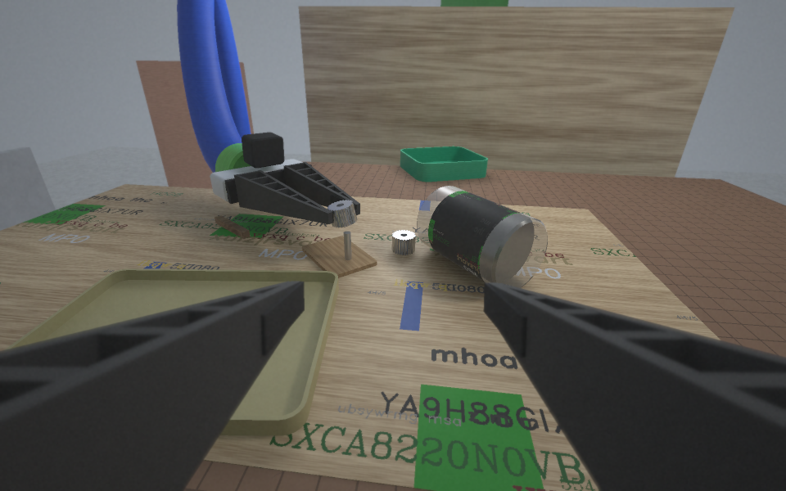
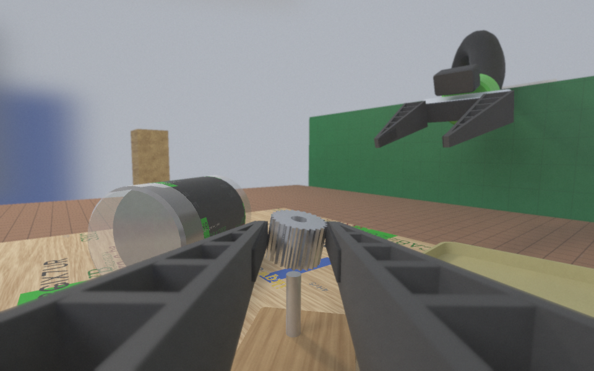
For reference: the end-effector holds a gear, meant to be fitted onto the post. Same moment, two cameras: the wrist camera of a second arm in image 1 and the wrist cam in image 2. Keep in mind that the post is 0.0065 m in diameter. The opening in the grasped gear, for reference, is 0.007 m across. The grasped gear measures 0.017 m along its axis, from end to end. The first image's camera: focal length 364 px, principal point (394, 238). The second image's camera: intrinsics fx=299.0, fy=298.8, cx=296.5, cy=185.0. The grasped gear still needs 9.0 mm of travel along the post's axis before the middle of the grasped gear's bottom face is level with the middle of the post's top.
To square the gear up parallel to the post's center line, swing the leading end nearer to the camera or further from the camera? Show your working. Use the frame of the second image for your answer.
Leading end at (292, 256)
10 mm back along its center line: (296, 234)
If it were straight, that would be at (292, 233)
The difference has a component of 0.7 px nearer to the camera
At about 0.63 px/mm, that's 0.7 / 0.63 = 1.1 mm
Its upper end leans asin(1.1 / 10) = 6° that way, so its leading end points further from the camera
So: nearer

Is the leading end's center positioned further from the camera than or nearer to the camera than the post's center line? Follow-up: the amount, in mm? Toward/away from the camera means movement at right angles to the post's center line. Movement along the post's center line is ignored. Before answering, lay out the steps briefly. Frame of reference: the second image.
The second image: leading end at (292, 256), post at (293, 274)
The first image: leading end at (344, 222), post at (347, 232)
Let g be the gap along the axis, d the offset away from the second image's camera, and s the offset to the right in the second image
s ≈ -0.5 mm
In the second image it looks 7.0 mm out along the axis: 0.93 g + 0.38 d = 7.0
In the first image it looks 9.4 mm out along the axis: 0.91 g - 0.33 d - 0.25 s = 9.4
Solving: g = 8.9 mm, d = -3.5 mm
So: nearer, 3.5 mm

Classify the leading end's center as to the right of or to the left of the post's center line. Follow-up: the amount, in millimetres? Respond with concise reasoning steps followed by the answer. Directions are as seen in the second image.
Leading end at (292, 256), post at (293, 274)
Gap along the axis ≈ 9.0 mm
Pushed straight on, it lands at (292, 277)
Its miss has a component of 1.1 px to the left
Scale that way ≈ 2.35 px/mm
Offset = 1.1 / 2.35 = 0.5 mm
So: left, 0.5 mm
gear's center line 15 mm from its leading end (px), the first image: (340, 206)
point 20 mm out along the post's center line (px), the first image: (346, 211)
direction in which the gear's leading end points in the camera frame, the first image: [0.17, 0.87, 0.45]
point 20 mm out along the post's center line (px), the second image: (294, 228)
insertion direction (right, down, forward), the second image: [-0.01, 1.00, 0.10]
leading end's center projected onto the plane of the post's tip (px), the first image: (345, 231)

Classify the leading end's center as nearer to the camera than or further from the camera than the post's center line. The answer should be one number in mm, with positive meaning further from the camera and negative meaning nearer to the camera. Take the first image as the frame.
3.1

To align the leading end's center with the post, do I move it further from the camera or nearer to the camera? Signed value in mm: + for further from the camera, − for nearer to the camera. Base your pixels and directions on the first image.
-3.1

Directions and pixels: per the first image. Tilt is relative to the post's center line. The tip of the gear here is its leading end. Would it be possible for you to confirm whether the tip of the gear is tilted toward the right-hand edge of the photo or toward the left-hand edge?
It is tilted toward the right-hand edge.

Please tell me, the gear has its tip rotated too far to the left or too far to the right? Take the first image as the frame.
Too far to the right.

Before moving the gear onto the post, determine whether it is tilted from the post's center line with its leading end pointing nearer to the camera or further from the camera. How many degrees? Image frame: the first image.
0°
